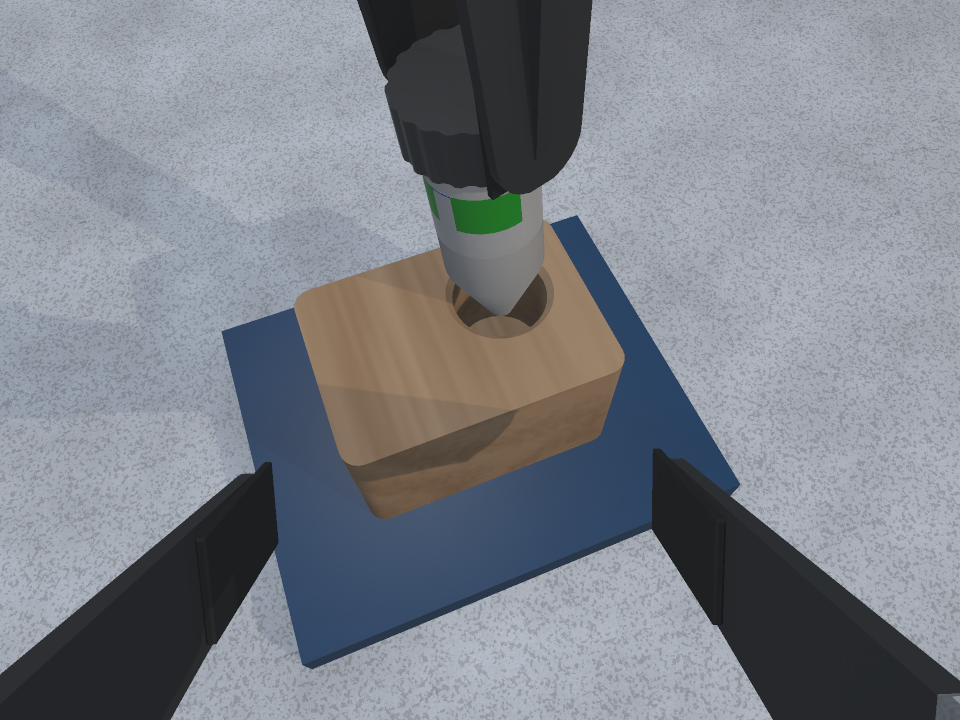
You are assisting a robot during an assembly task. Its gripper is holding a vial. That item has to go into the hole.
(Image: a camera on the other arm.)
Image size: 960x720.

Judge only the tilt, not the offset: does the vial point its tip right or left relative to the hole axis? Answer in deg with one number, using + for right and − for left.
+4.7
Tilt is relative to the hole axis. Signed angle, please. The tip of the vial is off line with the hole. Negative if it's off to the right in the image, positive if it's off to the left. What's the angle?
-4.7°
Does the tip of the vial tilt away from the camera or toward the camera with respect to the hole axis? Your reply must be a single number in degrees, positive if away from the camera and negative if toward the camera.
-1.0
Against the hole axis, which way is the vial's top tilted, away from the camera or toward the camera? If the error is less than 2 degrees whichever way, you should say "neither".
neither
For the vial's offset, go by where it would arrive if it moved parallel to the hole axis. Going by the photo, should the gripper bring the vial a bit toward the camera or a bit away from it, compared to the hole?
A bit away from the camera, 5.7 mm.
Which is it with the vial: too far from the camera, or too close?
Too close to the camera, 5.7 mm.
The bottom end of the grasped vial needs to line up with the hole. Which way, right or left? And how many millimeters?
Left, 0.5 mm
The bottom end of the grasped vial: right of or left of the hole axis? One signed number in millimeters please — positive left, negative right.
-0.5
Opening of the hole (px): [499, 292]
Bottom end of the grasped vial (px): [501, 306]
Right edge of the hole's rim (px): [547, 292]
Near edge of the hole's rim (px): [499, 332]
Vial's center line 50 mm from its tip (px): [484, 186]
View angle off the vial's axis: 35.0 degrees
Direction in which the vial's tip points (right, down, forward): [0.11, 0.50, 0.86]
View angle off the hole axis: 34.9 degrees
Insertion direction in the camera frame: [0.03, 0.49, 0.87]
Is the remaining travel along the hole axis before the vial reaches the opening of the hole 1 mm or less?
Yes
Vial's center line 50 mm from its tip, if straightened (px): [501, 188]
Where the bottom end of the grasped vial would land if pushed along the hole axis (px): [501, 307]
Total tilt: 4.9 degrees
